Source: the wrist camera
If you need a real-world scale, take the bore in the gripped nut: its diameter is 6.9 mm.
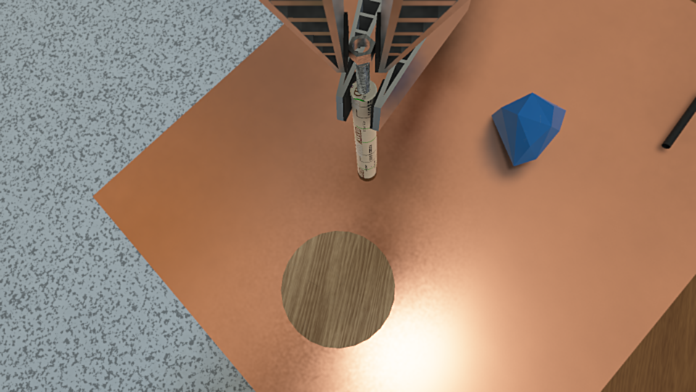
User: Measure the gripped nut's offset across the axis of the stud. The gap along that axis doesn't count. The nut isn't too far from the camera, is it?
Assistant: Yes, it is.
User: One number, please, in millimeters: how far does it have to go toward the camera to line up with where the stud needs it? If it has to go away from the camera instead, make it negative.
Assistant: +0.8 mm
